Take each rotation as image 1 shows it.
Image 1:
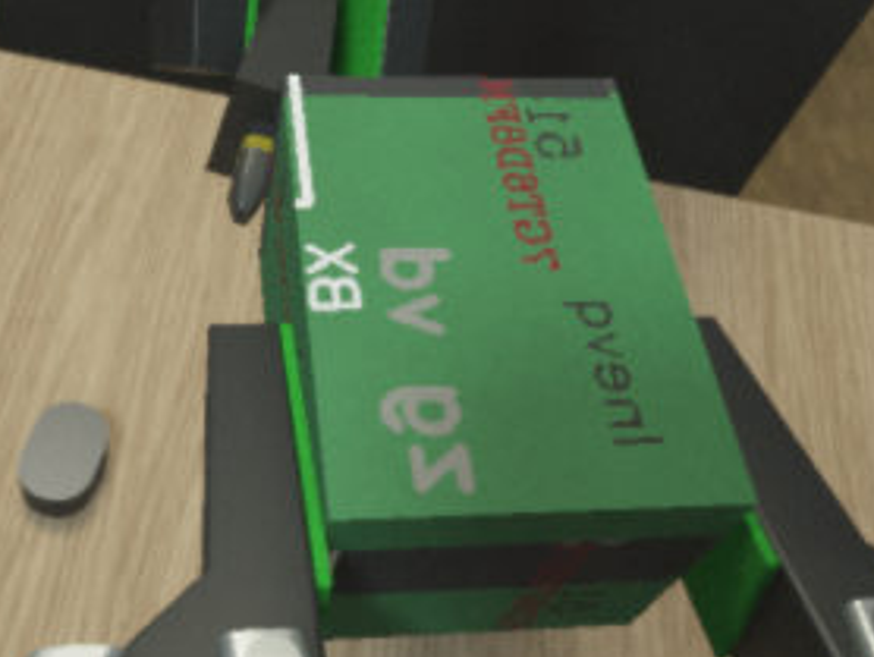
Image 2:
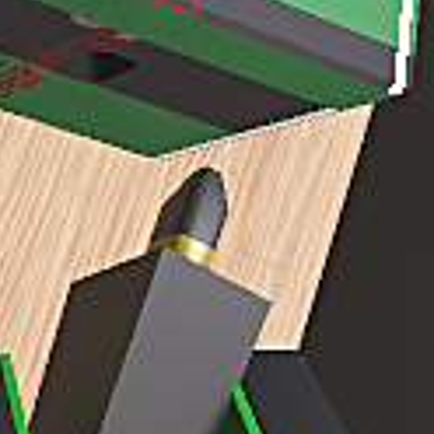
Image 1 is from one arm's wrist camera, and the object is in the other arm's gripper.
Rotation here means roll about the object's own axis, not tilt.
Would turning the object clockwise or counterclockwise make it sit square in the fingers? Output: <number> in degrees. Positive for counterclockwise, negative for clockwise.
-12

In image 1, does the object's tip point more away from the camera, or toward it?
toward
